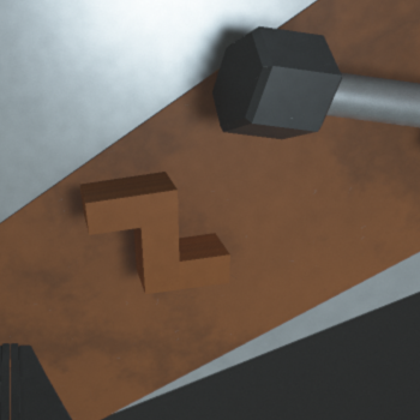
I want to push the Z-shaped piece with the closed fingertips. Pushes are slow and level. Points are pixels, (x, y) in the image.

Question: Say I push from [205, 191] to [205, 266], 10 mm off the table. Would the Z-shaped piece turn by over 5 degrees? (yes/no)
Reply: yes
